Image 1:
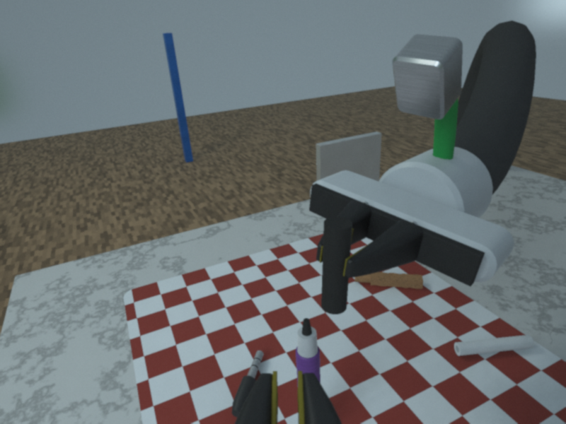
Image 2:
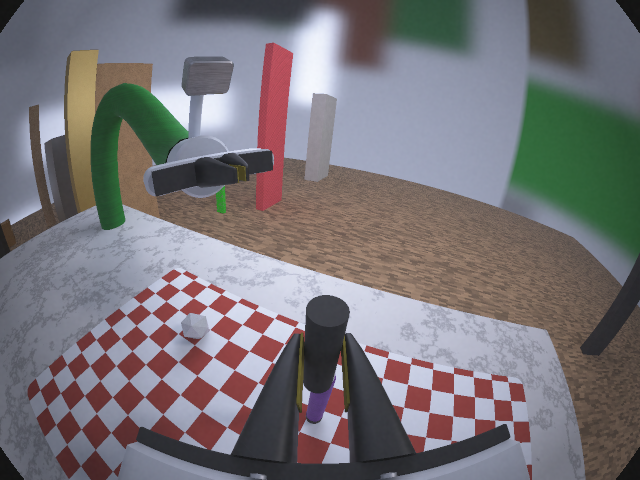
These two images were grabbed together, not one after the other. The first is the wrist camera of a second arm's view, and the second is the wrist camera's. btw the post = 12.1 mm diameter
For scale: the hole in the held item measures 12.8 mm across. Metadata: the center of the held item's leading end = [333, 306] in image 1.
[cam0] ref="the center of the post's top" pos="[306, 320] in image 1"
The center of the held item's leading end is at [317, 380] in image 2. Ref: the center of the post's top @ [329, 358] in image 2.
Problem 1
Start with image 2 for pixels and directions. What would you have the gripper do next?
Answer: Move the held item 3 mm right and 18 mm away from the camera. Then push it straight on.
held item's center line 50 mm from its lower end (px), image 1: [337, 230]
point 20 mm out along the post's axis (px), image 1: [305, 291]
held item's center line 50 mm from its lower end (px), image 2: [326, 318]
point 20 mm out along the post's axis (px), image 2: [334, 337]
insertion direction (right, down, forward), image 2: [-0.10, 0.87, 0.48]
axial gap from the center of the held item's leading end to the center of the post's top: 3 mm
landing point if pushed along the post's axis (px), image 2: [316, 383]
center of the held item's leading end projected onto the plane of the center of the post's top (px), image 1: [333, 310]
